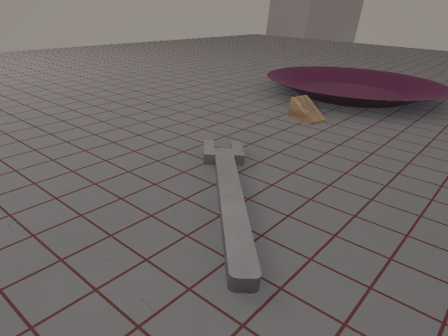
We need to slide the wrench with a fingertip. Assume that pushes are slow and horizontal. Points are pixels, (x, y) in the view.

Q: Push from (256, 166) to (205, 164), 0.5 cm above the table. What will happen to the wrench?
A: It slides, and turns counterclockwise by about 20° (seen from above).
